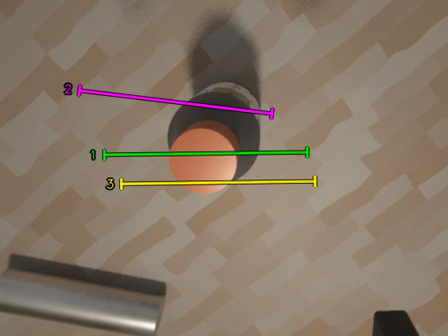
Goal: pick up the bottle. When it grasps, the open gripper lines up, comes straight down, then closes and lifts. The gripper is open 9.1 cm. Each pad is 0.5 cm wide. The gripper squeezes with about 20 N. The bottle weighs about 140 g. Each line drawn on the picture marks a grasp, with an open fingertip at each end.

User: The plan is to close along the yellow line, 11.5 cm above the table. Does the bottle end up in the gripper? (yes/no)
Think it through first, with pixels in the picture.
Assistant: Open fingertips: (121, 183) and (315, 181)
Way in: clear.
The fingers overlap it by 1.8 cm from their tips.
They meet a corner or a slope.
That's too steep for friction to hold.
Answer: no
